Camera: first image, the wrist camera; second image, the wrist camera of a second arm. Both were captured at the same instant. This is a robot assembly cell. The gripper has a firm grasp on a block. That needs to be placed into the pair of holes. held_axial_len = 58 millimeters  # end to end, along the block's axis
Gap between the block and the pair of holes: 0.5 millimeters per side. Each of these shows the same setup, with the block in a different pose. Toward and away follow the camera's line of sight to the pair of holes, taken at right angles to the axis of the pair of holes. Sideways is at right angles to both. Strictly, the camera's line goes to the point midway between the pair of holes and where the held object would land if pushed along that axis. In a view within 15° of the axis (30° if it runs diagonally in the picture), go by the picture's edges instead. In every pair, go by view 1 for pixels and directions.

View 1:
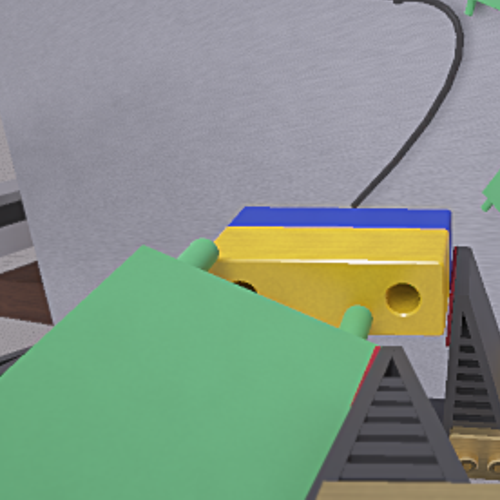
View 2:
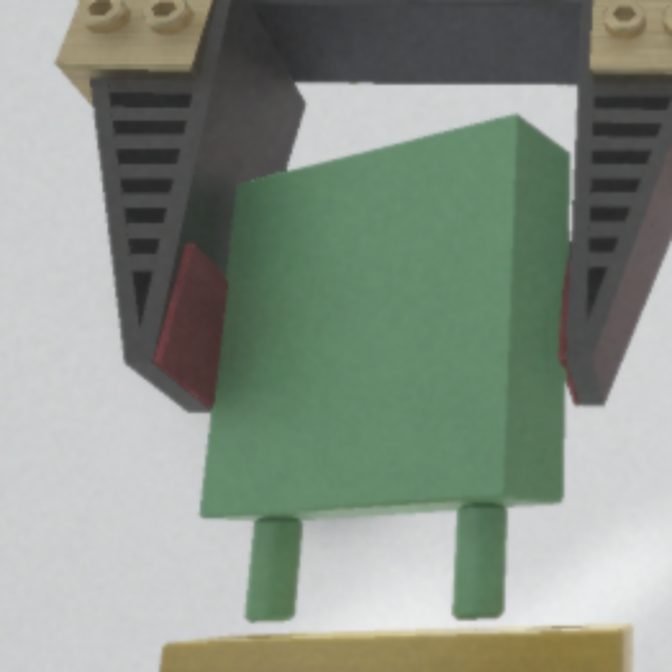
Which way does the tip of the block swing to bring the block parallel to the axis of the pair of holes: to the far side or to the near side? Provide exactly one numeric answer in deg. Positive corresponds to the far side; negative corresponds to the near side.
0
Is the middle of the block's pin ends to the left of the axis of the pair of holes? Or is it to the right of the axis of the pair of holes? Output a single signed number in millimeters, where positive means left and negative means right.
8
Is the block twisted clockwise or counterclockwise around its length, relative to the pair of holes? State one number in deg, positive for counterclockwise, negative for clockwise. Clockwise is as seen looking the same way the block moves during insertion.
-26
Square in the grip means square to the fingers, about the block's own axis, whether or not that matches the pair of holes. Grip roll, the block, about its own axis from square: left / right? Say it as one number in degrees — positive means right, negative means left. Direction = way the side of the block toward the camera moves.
26
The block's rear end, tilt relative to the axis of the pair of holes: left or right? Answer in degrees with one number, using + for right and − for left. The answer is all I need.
0
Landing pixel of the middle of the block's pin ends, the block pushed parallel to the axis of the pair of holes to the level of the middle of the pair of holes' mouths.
[285, 280]

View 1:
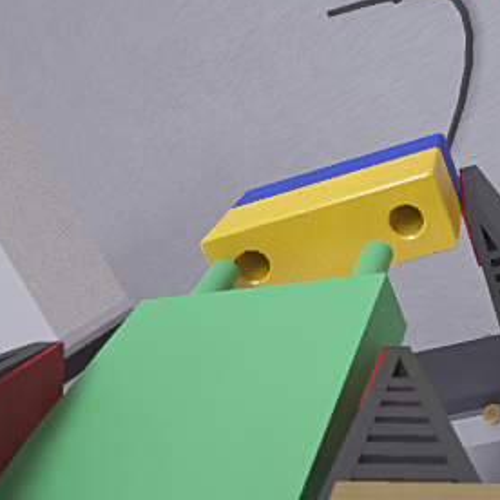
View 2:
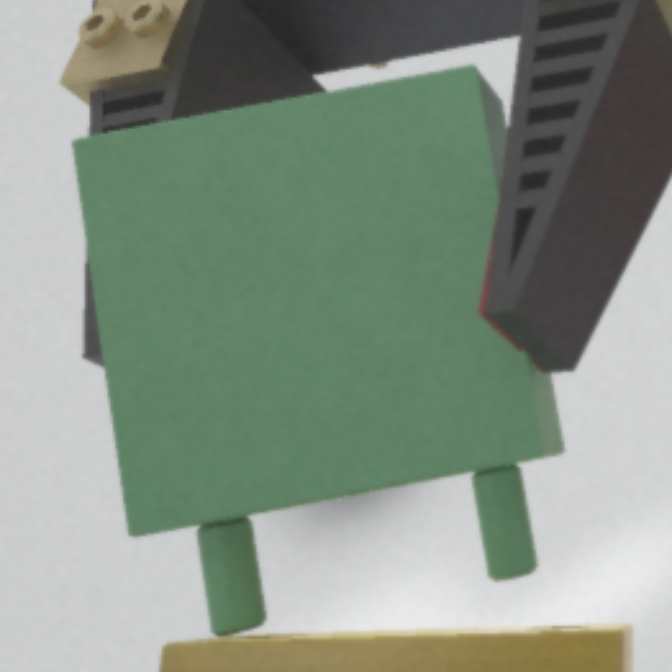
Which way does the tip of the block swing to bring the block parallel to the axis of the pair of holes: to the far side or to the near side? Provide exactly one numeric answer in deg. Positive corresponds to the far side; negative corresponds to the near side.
13
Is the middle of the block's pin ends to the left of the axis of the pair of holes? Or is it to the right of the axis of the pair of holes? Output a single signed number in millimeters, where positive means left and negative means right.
3
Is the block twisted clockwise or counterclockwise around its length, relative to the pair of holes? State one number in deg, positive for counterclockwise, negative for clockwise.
-4
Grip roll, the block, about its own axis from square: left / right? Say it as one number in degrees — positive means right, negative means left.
-15
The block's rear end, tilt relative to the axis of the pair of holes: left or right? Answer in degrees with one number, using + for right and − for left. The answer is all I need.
-1
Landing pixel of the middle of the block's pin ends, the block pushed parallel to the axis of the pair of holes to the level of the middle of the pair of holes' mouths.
[306, 251]

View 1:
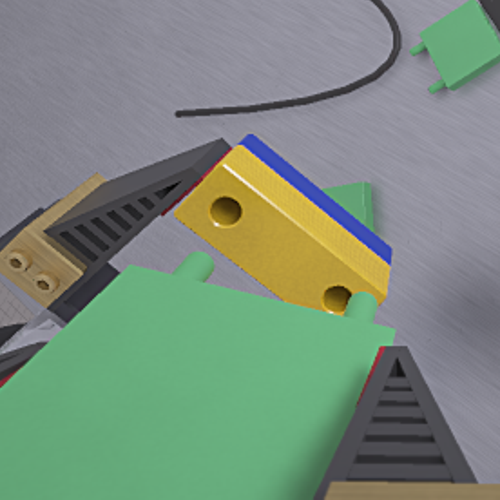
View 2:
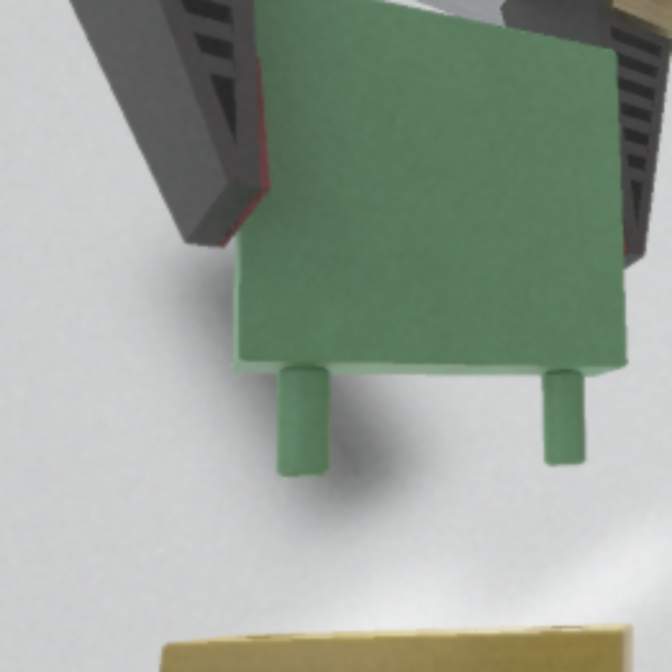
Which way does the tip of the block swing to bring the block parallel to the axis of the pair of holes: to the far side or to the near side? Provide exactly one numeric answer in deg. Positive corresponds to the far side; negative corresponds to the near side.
5
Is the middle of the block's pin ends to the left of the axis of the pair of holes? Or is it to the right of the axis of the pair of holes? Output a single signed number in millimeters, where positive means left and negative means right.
-2
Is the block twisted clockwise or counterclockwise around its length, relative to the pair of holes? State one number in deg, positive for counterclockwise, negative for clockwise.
28
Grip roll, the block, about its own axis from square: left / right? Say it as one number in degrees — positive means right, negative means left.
15
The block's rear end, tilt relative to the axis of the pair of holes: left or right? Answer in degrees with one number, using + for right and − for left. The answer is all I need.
-4
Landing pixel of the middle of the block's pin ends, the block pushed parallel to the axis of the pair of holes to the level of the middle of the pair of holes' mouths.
[302, 239]

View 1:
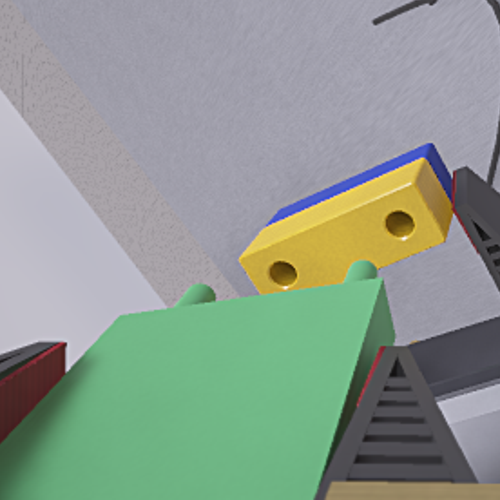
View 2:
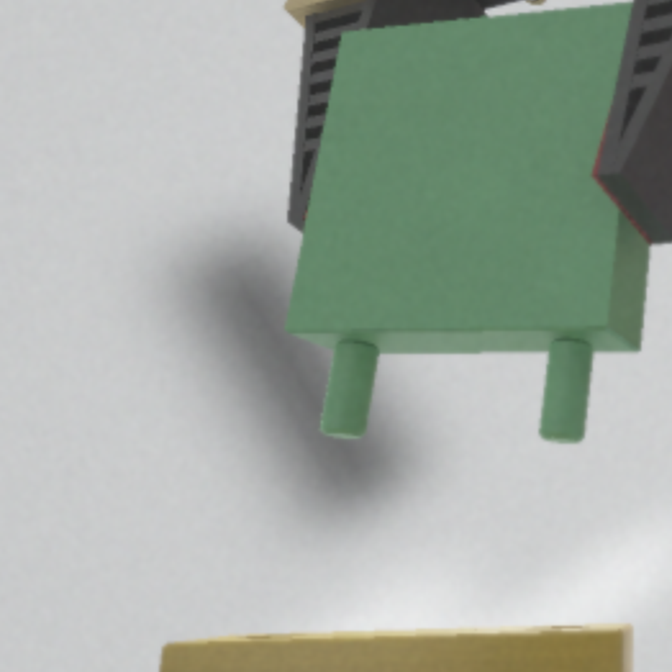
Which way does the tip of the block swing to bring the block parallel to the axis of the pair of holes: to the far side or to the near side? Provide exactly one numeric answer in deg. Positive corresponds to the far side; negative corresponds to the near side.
-4
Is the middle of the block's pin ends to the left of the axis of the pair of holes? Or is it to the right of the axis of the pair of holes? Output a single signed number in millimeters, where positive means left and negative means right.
7
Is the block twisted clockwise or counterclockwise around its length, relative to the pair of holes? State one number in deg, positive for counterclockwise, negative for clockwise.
-17
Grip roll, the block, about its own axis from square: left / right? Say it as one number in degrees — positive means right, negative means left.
-10
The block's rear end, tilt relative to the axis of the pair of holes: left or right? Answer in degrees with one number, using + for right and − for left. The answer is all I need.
2
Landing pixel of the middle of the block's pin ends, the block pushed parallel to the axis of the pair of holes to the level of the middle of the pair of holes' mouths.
[323, 222]

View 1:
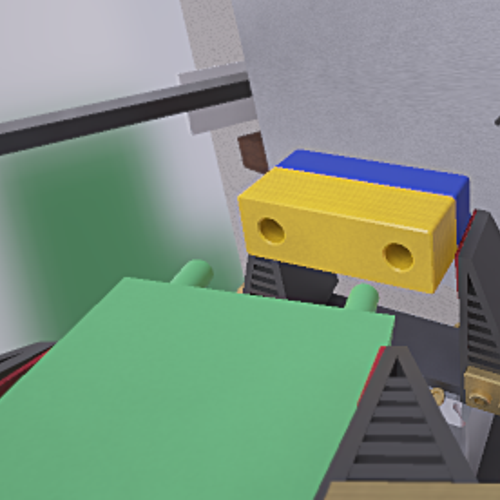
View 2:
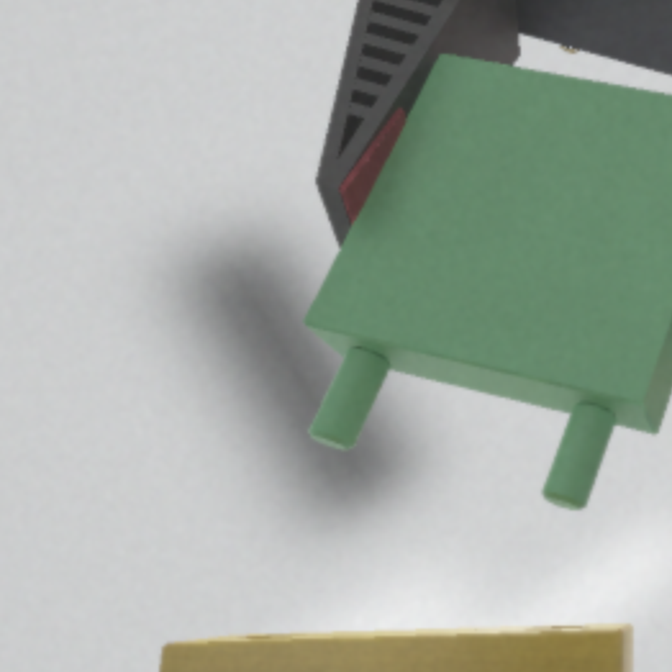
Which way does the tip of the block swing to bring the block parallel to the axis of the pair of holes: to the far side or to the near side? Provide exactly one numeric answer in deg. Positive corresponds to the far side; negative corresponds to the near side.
-17
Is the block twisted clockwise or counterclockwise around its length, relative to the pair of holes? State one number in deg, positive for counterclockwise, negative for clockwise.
-8
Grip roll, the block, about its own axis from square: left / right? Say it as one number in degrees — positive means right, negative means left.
8
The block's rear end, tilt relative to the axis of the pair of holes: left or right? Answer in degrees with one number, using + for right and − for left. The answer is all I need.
8
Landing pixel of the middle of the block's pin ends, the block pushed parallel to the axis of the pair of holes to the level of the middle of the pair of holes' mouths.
[333, 228]
